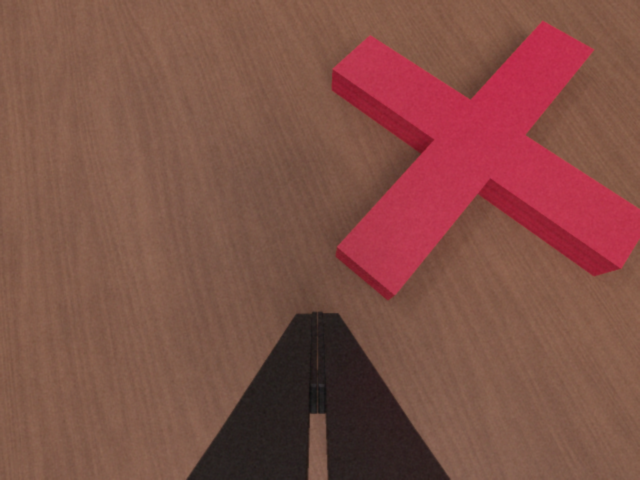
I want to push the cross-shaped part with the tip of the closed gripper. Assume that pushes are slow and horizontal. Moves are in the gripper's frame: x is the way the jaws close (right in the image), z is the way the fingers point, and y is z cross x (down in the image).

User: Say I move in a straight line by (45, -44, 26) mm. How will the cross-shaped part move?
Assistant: It slides along with almost no turn.

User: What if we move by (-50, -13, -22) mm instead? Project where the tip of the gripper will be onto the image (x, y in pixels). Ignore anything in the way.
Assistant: (142, 314)

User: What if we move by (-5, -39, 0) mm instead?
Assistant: (302, 213)
